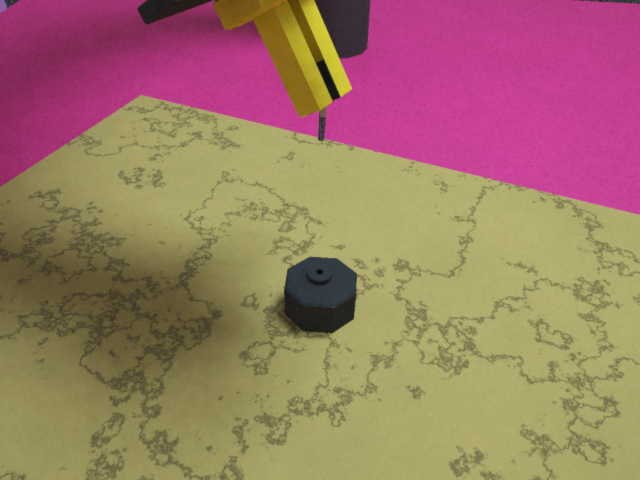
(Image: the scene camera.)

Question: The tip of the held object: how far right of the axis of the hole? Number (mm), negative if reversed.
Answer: -1.3
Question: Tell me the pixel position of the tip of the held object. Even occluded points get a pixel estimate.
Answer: (320, 139)
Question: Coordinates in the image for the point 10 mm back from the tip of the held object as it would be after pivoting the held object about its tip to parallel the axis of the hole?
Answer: (321, 118)
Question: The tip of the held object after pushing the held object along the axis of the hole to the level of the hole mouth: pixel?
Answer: (317, 274)
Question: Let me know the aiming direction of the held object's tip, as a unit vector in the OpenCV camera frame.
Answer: [-0.05, 0.68, 0.73]
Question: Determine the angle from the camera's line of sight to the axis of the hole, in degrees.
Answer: 46.8°
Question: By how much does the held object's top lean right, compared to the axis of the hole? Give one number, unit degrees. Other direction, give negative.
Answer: 1.7
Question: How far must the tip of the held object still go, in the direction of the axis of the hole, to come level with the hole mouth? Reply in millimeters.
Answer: 81.1 mm
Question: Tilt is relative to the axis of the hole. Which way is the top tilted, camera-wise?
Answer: Toward the camera.
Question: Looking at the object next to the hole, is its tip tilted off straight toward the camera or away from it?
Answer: Its tip is tilted off away from the camera.
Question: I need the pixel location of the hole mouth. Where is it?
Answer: (319, 271)
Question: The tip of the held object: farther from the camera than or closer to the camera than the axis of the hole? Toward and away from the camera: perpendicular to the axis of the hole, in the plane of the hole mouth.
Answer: Closer
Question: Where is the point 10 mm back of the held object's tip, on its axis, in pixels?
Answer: (322, 119)
